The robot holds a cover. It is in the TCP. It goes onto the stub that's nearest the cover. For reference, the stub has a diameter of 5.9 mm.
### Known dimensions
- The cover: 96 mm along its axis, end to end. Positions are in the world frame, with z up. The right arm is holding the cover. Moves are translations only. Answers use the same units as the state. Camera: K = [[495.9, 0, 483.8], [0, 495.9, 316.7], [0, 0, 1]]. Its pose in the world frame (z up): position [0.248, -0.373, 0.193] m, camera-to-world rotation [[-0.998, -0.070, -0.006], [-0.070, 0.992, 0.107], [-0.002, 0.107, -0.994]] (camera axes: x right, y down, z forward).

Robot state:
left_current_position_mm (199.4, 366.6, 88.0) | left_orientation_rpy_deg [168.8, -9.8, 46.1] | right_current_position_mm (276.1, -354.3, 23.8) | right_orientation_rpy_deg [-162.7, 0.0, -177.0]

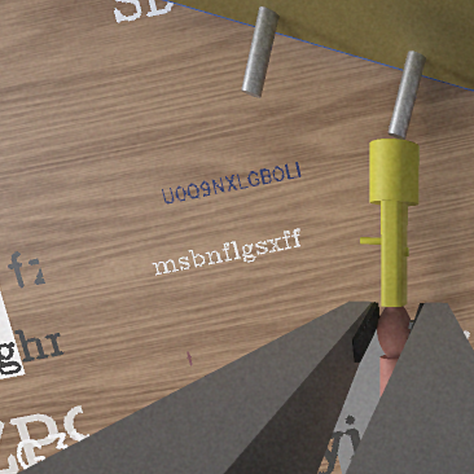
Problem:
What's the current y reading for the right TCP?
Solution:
-354.3
